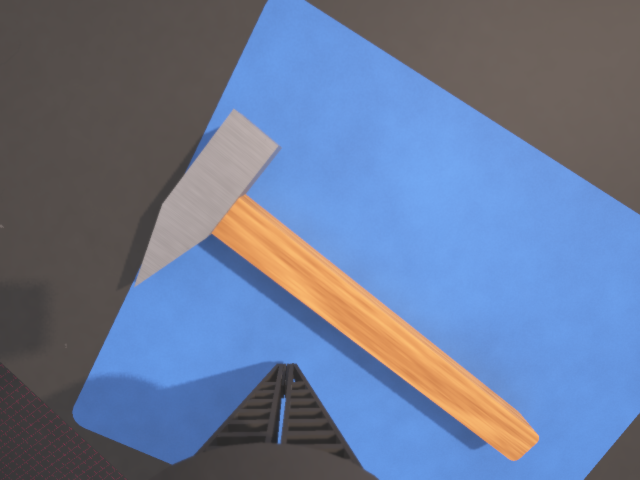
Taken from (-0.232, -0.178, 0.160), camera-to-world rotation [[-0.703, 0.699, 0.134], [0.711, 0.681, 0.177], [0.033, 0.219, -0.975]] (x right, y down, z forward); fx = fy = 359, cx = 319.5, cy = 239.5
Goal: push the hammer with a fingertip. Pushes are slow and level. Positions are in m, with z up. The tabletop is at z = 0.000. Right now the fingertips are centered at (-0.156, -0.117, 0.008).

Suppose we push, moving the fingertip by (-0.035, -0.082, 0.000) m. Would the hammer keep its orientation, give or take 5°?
No

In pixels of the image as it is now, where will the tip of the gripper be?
(201, 192)

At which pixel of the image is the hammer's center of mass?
(237, 213)

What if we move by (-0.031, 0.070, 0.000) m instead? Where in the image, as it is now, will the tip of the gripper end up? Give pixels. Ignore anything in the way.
(433, 415)
